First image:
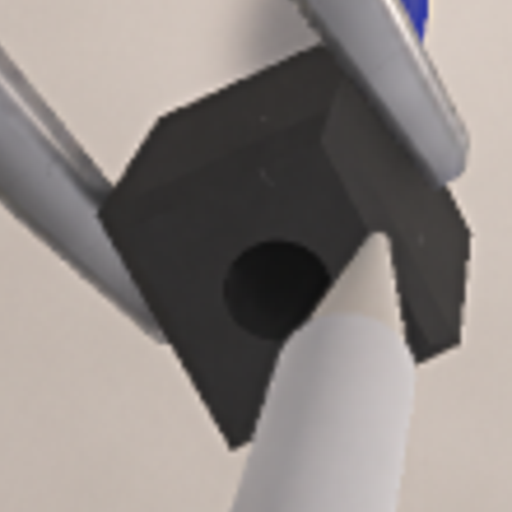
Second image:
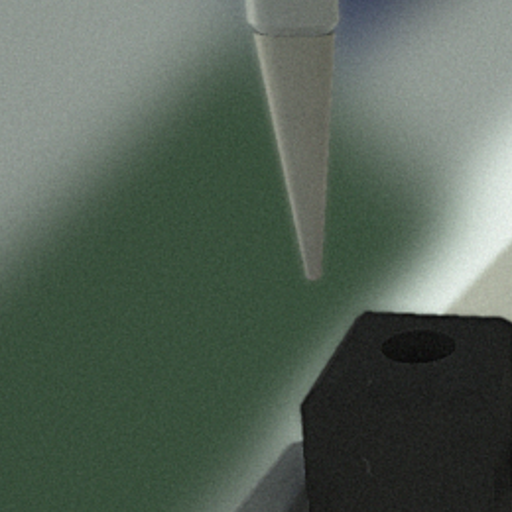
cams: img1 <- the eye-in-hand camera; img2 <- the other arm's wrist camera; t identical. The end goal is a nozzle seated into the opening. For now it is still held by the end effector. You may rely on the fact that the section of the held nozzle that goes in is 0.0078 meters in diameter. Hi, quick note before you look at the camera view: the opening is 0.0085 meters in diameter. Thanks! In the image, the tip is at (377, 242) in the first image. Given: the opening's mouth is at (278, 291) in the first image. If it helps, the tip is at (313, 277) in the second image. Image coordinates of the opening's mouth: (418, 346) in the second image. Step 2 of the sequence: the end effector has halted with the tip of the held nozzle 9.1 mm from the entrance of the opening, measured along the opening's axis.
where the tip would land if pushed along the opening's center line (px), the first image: (385, 206)
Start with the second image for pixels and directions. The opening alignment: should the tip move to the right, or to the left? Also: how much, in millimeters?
right, 10.9 mm
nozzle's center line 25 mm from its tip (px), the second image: (295, 46)
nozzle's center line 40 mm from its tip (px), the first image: (327, 457)
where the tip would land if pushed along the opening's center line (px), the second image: (319, 352)
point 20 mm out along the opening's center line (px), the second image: (412, 180)
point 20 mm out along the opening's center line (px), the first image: (245, 385)
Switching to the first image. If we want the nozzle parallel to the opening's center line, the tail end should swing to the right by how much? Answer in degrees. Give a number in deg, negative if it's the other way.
0
